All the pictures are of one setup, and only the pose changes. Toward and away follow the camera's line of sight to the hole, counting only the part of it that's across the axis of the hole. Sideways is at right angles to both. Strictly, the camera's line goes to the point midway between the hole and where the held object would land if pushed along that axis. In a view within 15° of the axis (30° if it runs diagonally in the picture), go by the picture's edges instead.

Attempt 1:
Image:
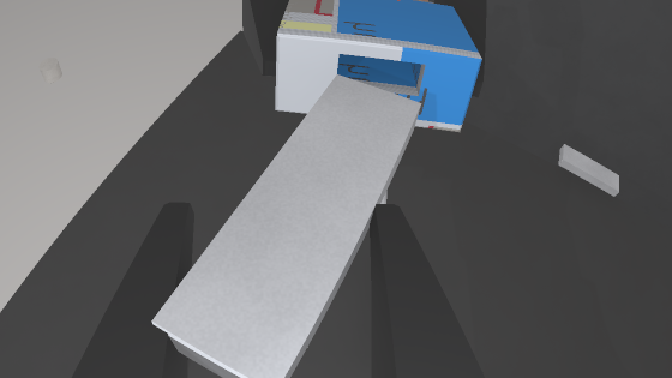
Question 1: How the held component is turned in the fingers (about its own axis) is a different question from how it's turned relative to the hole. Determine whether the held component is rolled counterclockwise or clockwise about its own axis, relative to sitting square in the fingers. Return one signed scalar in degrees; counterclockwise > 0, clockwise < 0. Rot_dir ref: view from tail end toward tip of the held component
-1
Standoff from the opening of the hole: 12.2 mm

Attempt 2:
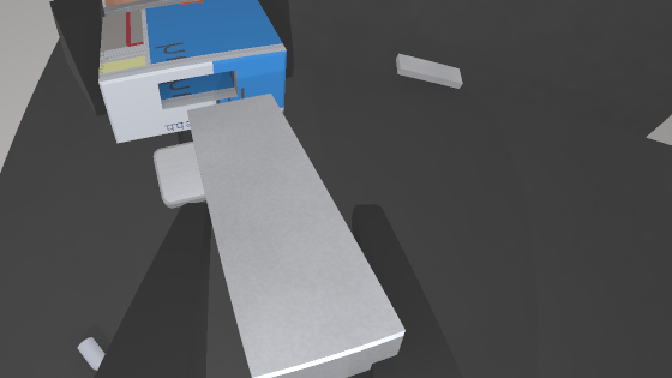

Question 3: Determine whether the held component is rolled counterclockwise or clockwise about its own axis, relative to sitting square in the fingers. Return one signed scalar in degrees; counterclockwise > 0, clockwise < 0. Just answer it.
4
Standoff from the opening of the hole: 20.8 mm

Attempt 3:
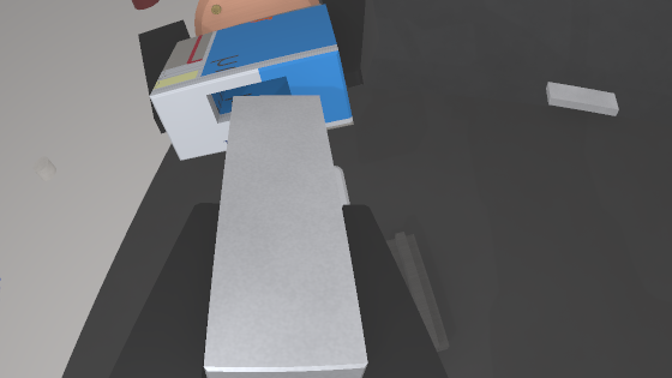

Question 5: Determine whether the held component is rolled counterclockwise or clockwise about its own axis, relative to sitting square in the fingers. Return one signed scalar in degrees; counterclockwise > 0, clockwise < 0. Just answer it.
0
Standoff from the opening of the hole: 9.6 mm

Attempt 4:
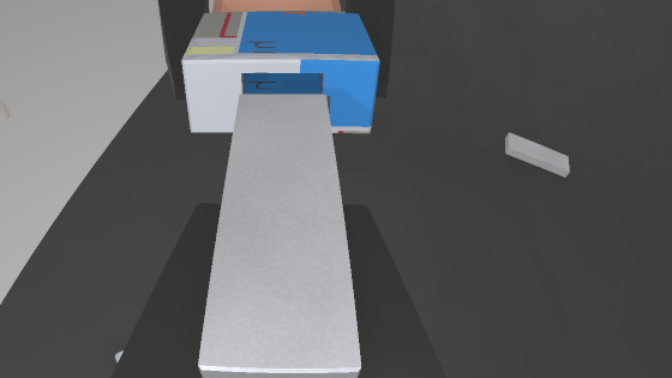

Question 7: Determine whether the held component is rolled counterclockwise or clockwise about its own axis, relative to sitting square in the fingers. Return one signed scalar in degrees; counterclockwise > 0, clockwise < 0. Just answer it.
0
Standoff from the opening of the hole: 12.3 mm

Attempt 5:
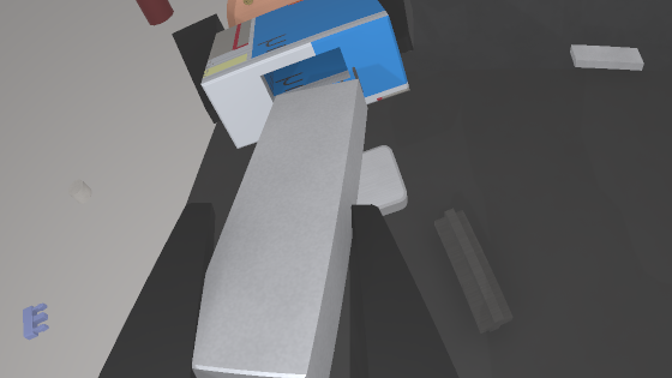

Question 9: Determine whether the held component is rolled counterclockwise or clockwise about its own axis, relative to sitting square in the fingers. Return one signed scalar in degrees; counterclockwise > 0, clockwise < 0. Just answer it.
22
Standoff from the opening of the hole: 12.9 mm

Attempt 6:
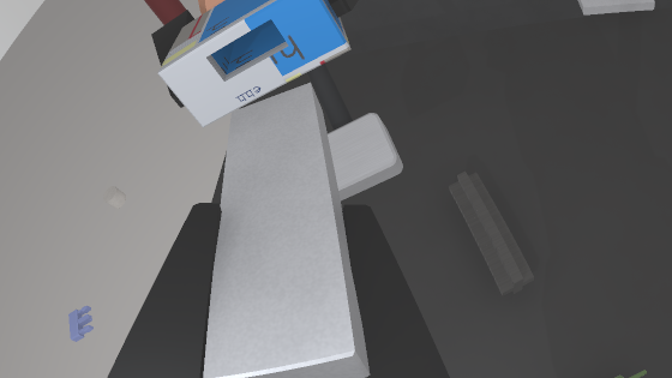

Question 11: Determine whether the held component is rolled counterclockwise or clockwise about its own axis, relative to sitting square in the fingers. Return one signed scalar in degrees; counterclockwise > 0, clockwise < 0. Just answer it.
23
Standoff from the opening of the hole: 25.5 mm

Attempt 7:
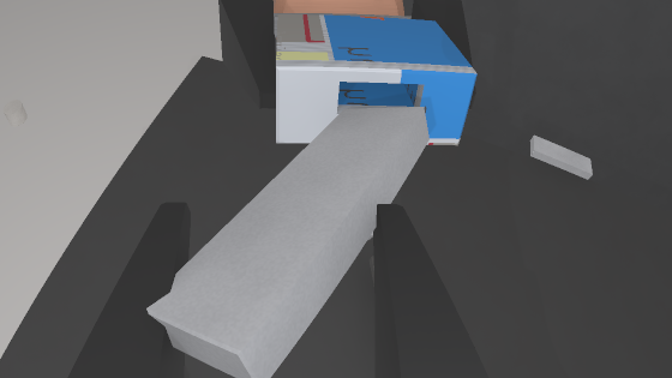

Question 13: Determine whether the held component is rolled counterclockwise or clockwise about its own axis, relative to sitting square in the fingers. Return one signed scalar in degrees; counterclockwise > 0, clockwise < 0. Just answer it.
21
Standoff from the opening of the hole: 10.5 mm

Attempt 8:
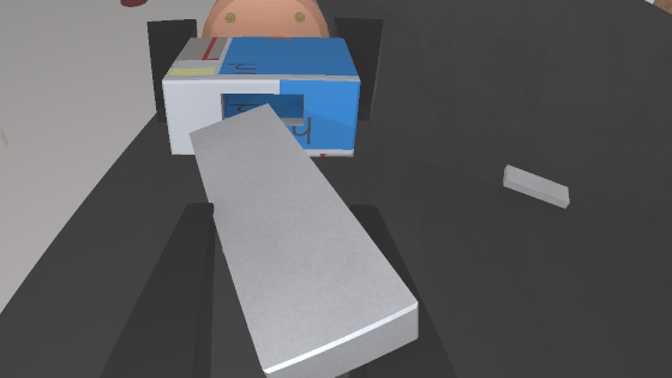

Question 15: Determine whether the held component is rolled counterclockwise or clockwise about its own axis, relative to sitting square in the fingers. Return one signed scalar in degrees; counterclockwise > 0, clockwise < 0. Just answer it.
15
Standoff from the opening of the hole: 10.3 mm
